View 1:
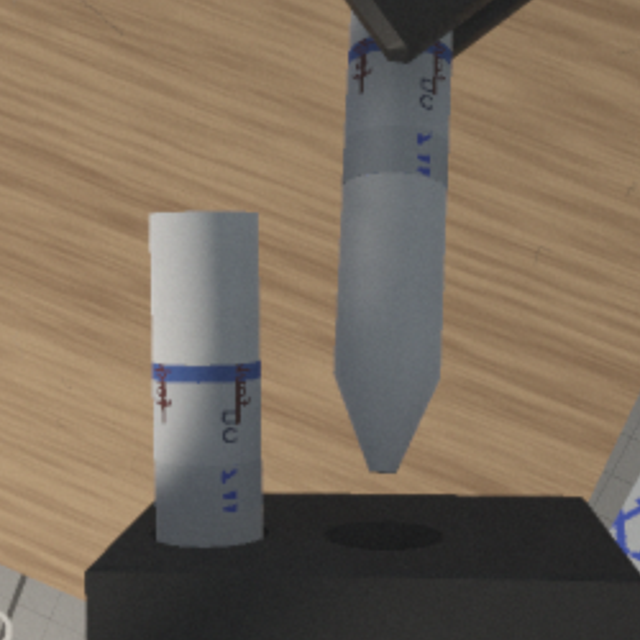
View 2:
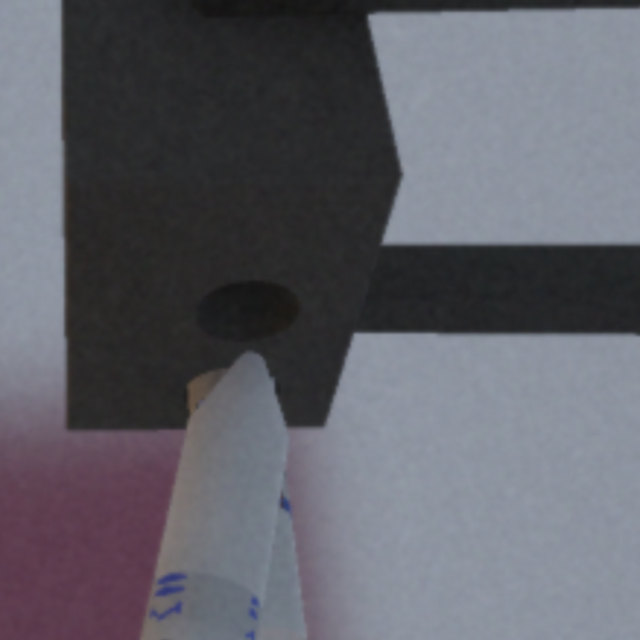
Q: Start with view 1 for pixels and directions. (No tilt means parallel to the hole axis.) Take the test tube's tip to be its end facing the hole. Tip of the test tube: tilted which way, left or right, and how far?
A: 2° to the left

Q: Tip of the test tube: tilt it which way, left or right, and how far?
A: 2° to the right

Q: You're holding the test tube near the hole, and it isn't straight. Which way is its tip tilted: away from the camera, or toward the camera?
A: toward

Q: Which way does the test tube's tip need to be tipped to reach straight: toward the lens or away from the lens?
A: Away from the lens, by 15°.

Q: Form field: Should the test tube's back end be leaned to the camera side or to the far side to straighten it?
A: The back end should be leaned 15° to the camera side.
